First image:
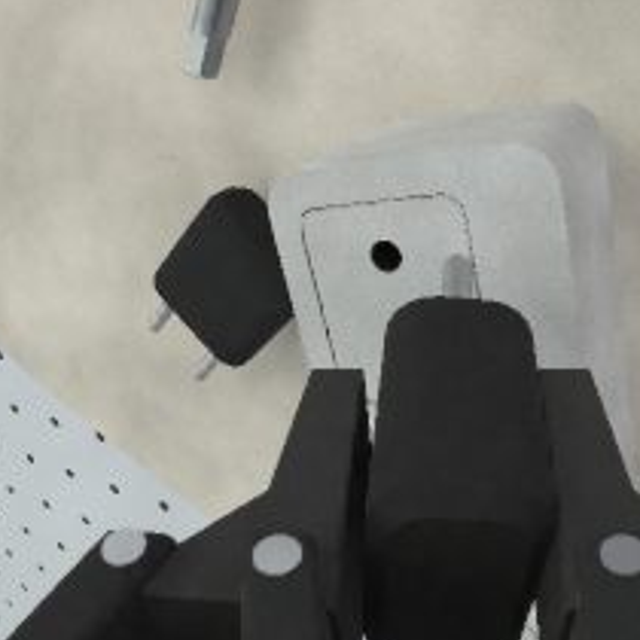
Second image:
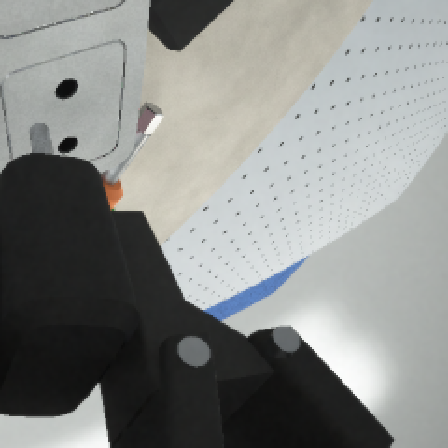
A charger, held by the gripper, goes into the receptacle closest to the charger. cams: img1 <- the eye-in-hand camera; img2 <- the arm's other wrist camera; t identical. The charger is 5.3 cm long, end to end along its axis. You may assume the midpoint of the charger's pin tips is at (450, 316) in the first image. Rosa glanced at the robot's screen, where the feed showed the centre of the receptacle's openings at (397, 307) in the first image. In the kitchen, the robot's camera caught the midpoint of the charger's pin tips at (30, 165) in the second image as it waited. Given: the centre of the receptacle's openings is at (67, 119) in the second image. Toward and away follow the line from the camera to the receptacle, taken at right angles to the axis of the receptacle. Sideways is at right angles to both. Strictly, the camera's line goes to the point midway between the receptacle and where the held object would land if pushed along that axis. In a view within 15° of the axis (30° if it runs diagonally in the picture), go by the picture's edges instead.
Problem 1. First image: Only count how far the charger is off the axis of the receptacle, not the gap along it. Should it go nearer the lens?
No
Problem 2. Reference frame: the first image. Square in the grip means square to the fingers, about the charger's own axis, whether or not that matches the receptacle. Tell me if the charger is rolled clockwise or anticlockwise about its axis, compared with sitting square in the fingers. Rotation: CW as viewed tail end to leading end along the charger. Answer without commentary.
clockwise
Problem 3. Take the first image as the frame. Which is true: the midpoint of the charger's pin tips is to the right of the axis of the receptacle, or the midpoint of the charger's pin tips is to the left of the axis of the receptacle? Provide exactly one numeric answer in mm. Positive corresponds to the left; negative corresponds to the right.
-8
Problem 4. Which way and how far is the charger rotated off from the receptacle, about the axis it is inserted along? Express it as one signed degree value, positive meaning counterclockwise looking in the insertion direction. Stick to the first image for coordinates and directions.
-18.0°
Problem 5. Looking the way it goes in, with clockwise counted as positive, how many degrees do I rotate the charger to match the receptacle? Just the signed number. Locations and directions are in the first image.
-18.0
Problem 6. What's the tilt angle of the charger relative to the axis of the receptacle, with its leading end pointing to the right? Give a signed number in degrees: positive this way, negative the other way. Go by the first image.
-21.0
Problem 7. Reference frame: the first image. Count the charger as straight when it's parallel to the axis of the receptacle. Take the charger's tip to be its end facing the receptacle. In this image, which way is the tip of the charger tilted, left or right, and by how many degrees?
Left, 21.0 degrees
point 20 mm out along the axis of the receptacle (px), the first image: (347, 359)
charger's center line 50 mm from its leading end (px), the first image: (451, 584)
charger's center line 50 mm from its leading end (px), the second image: (51, 363)
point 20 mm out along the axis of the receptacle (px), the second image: (106, 178)
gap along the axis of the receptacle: 8 mm
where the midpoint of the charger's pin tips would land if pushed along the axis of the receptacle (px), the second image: (17, 140)
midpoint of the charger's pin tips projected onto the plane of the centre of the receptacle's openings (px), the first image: (467, 296)
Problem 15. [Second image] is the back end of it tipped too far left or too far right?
left
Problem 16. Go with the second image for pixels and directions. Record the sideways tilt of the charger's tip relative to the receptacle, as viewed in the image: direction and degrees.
Right, 11.1°
